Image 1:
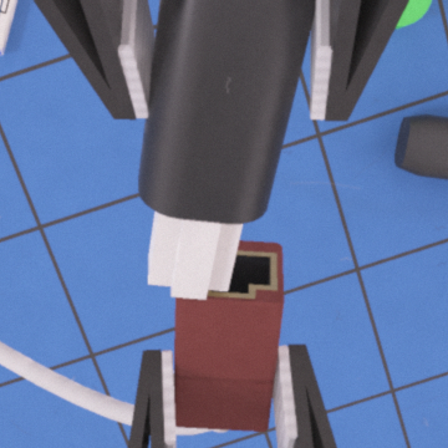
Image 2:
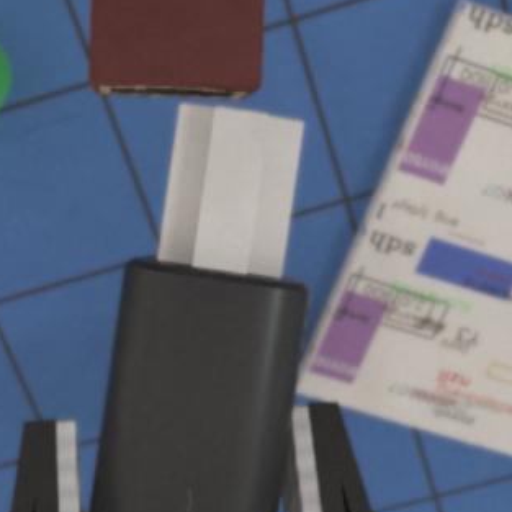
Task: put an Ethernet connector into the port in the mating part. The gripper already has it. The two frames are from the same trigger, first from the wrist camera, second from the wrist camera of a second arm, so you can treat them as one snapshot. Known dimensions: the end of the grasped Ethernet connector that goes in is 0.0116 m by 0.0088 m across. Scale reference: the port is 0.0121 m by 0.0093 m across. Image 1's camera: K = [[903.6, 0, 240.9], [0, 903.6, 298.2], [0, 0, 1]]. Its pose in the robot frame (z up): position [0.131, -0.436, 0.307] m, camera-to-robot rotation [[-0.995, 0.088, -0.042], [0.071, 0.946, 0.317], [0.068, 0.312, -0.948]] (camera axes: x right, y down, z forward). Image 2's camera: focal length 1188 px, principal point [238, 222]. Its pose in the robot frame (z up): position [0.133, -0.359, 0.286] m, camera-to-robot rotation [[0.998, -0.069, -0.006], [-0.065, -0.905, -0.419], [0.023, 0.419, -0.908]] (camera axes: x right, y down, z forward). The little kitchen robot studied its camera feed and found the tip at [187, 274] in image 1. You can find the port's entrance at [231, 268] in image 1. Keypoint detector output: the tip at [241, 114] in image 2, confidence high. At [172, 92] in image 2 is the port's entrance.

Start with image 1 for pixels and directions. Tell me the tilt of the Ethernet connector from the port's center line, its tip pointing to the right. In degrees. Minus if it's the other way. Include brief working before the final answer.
Tip at [187, 274]
30 mm back along its center line: [220, 95]
If it were straight, that would be at [193, 90]
The difference has a component of 27.0 px to the right
At about 7.95 px/mm, that's 27.0 / 7.95 = 3.4 mm
Its rear end leans asin(3.4 / 30) = 7° that way, so its tip points to the left
Final answer: -7
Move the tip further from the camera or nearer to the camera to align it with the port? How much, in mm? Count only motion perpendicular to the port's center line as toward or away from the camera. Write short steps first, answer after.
Image 1: tip at [187, 274], port at [231, 268]
Image 2: tip at [241, 114], port at [172, 92]
Let g be the gap along the axis, d the offset away from image 1's camera, and s the offset to the right in image 1
s ≈ -6.5 mm
In image 1 it looks -1.3 mm out along the axis: 0.78 g + 0.63 d + 0.02 s = -1.3
In image 2 it looks 1.8 mm out along the axis: 1.0 g + 0.07 d = 1.8
Solving: g = 2.1 mm, d = -4.5 mm
Final answer: Further, 4.5 mm
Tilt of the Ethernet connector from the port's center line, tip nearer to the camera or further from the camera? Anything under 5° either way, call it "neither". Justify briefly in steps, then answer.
If it were straight, the Ethernet connector would be seen about 51° from end-on
It's seen about 50° from end-on
Its rear end leans 51 - 50 = 1° nearer to the camera, so its tip points further from the camera
Final answer: neither
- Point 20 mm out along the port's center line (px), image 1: [239, 156]
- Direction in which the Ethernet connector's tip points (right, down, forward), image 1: [-0.18, 0.73, 0.66]
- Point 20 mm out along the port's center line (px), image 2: [165, 294]
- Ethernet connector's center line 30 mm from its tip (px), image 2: [196, 425]
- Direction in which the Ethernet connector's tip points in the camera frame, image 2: [0.14, -0.99, -0.01]
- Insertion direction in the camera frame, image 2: [0.03, -1.00, -0.04]
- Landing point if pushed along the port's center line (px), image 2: [242, 91]
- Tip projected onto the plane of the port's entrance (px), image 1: [187, 285]
